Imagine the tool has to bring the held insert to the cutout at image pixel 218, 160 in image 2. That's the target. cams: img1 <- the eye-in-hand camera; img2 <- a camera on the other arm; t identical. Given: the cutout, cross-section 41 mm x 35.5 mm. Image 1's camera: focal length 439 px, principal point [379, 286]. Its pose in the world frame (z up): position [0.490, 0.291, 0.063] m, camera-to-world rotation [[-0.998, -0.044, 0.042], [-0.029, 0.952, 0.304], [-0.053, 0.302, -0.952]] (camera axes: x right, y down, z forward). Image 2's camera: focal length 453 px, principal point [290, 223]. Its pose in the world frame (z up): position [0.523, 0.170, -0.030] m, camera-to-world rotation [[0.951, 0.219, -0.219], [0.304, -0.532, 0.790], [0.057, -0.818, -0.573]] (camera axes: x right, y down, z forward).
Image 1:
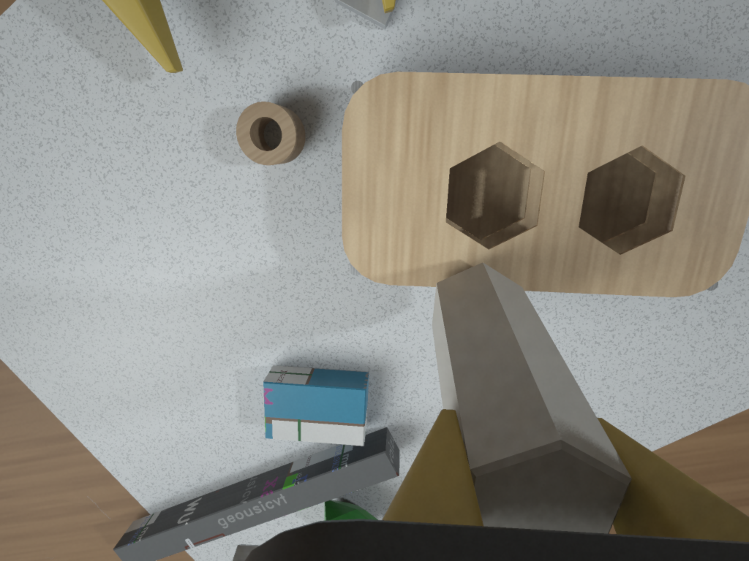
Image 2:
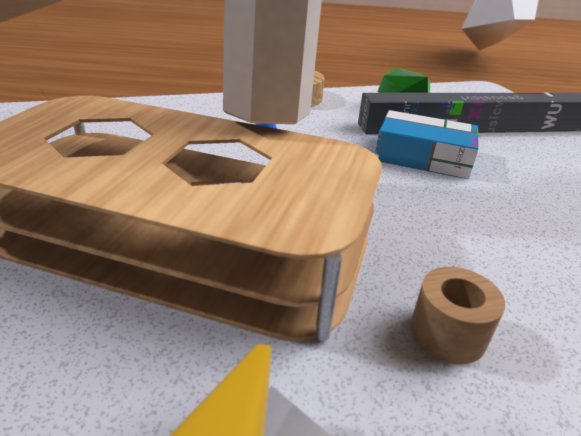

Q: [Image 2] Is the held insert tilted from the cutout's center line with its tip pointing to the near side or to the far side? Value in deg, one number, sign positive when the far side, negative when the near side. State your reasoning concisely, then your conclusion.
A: If it were straight, the held insert would be seen about 68° from end-on
It's seen about 77° from end-on
Its back end leans 77 - 68 = 9° to the far side, so its tip points to the near side
Answer: -9

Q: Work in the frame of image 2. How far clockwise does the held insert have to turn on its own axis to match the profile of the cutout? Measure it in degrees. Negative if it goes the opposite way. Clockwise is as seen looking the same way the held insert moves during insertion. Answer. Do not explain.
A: -1

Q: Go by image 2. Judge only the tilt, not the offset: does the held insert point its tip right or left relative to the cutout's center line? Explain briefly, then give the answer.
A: Tip at [267, 114]
30 mm back along its center line: [271, 41]
If it were straight, that would be at [269, 43]
The difference has a component of 2.9 px right
At about 2.45 px/mm, that's 2.9 / 2.45 = 1.2 mm
Its back end leans asin(1.2 / 30) = 2° that way, so its tip points left
Answer: Left

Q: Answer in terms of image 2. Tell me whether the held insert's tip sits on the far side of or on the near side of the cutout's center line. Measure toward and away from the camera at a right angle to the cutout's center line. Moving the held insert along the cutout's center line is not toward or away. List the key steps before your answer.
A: Image 2: tip at [267, 114], cutout at [218, 160]
Image 1: tip at [475, 305], cutout at [494, 197]
Let g be the gap along the axis, d the offset away from image 2's camera, and s the offset to the right in image 2
s ≈ 19.7 mm
In image 2 it looks 19.6 mm out along the axis: 0.89 g + 0.46 d - 0.03 s = 19.6
In image 1 it looks 40.3 mm across the axis (down is positive): 0.66 d + 0.75 s = 40.3
Solving: g = 2.7 mm, d = 38.7 mm
Answer: Far side
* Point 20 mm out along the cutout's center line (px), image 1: [505, 203]
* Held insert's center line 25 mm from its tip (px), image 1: [486, 339]
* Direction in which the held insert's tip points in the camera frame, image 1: [0.04, -0.44, 0.90]
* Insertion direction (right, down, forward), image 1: [0.05, -0.30, 0.95]
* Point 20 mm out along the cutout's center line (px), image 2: [216, 108]
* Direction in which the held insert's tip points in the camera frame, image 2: [-0.08, 0.89, 0.44]
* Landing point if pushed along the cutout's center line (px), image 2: [266, 120]
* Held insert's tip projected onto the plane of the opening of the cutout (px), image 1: [474, 302]

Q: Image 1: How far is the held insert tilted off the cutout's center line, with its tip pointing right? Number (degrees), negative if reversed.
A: -1
